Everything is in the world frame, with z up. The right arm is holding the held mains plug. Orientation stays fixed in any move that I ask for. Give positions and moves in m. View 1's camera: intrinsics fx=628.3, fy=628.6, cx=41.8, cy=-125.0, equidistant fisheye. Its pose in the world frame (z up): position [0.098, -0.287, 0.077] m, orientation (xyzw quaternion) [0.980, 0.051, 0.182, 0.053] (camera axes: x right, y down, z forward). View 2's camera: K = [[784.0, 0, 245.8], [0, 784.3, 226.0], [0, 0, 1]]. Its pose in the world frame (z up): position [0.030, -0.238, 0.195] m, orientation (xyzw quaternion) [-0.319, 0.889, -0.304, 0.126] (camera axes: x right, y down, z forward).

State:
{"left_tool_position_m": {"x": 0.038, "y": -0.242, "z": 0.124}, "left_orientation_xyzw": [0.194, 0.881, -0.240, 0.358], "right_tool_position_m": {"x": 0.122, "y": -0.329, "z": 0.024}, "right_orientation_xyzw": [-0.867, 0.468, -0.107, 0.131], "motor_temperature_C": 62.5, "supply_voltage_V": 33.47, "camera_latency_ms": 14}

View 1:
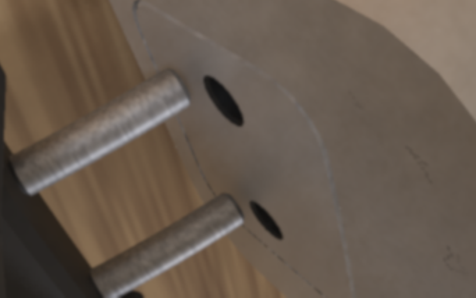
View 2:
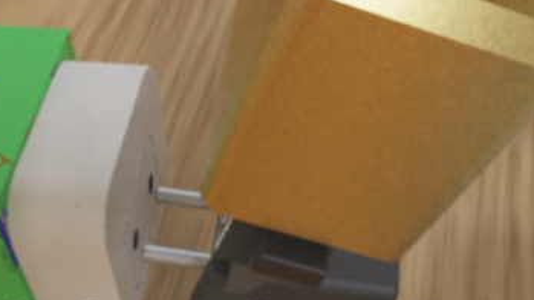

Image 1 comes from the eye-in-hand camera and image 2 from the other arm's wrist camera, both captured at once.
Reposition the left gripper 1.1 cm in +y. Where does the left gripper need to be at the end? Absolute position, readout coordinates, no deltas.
{"x": 0.038, "y": -0.231, "z": 0.124}
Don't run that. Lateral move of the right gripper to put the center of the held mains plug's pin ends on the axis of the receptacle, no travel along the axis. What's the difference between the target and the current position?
{"x": 0.000, "y": 0.000, "z": 0.005}
